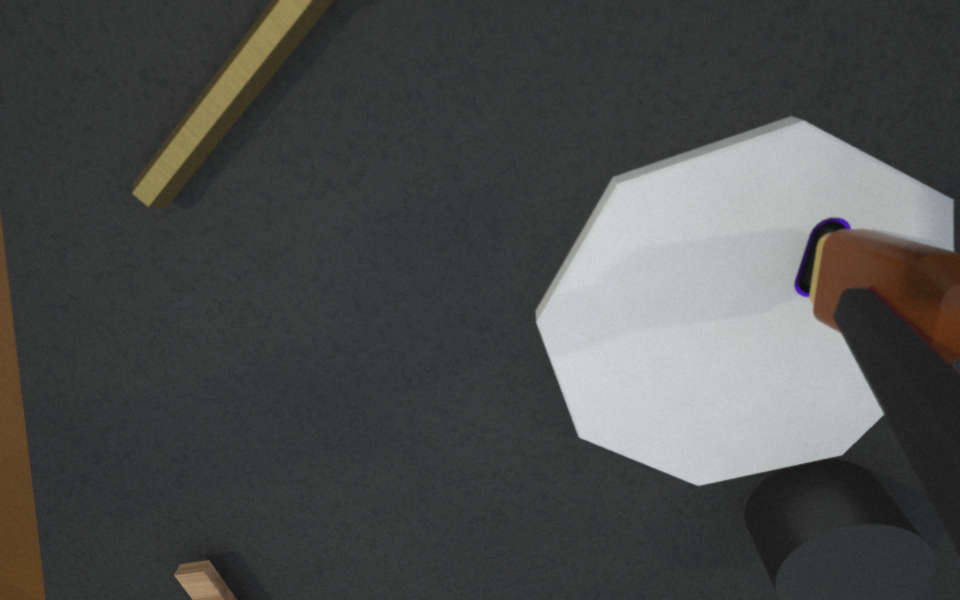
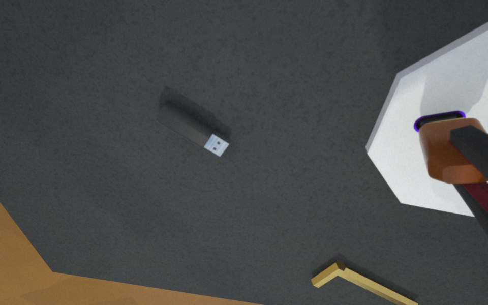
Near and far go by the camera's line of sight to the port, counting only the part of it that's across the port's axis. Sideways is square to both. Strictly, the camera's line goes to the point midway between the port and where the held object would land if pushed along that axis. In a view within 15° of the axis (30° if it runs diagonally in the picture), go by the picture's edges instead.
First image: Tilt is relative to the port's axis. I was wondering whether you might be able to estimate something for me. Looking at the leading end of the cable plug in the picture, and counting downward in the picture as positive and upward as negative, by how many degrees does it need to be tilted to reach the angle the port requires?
-10°

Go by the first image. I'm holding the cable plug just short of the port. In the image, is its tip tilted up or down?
Down

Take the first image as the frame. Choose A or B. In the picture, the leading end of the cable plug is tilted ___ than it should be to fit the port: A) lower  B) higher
A

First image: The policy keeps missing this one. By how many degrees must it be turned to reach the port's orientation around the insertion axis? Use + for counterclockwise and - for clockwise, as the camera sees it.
-4°

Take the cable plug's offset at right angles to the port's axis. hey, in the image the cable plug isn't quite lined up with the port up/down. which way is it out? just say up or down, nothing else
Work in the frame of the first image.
down

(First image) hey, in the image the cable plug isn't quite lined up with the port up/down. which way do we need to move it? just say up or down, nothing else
up

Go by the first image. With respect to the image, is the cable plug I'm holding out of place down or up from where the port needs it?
down
